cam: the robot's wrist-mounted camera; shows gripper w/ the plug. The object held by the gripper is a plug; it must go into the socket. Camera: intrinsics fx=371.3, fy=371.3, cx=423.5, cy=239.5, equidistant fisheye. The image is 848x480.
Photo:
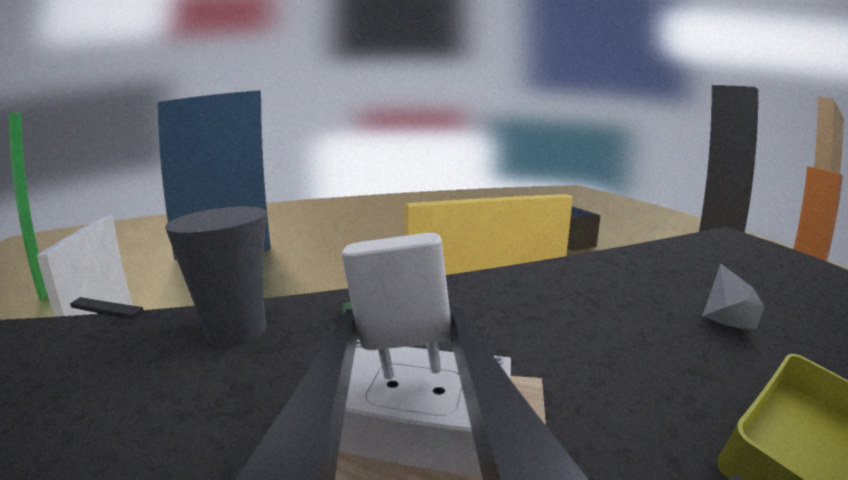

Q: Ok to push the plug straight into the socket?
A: Not yet. Tilt the plug's rear end 7° right and 3° towards the camera, pivoting on its bottom. Roll it 16° clockwise, as seen from its rear end. Move the plug 1.1 mm right and 3.6 mm towards the camera. Then guide it straight in.

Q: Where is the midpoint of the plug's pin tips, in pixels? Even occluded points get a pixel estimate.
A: (412, 374)

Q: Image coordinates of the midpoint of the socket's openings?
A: (415, 387)

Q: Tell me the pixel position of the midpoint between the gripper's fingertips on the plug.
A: (403, 321)

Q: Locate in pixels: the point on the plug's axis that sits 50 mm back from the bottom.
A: (393, 256)

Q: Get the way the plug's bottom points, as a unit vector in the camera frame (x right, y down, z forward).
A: [0.13, 0.96, 0.25]

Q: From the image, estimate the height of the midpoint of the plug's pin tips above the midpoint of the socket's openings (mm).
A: 4.0 mm

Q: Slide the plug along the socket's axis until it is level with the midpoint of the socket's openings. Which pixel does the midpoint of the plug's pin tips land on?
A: (412, 382)
